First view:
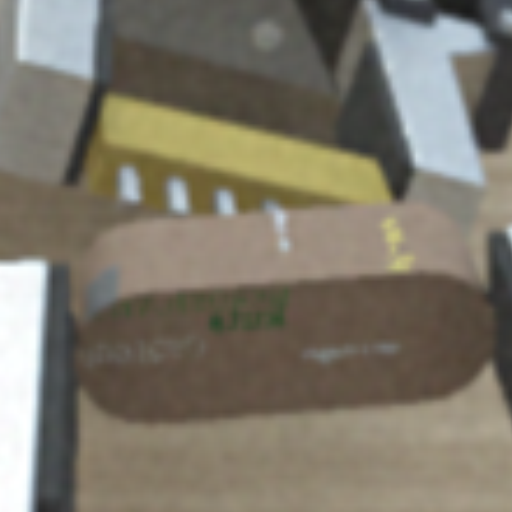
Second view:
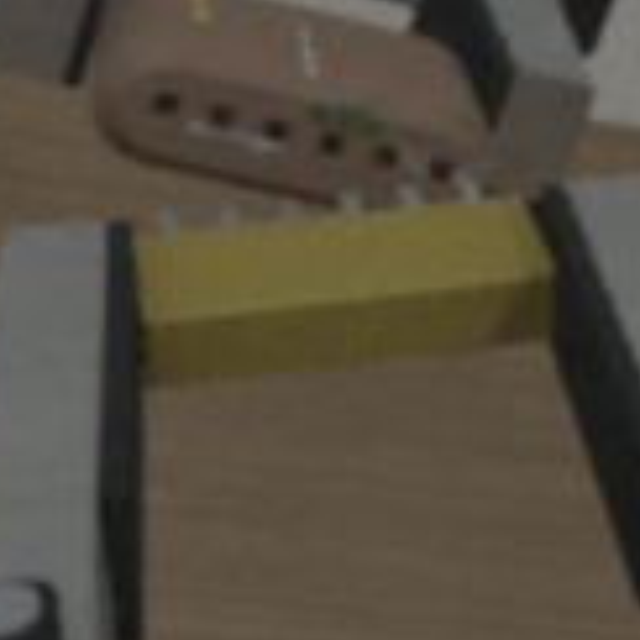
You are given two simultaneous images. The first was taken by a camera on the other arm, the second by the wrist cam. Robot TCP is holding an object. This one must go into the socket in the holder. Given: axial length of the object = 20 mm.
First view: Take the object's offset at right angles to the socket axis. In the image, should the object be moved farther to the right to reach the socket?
Yes

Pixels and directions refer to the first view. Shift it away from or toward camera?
Toward

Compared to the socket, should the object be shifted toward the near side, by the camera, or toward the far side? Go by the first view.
Toward the near side, 1.5 mm.

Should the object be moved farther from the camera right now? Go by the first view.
No

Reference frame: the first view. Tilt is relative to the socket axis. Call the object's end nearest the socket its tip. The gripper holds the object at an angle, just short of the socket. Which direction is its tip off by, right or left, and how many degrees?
Right, 2 degrees

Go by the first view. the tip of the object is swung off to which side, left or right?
right

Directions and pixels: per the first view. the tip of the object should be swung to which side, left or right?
left
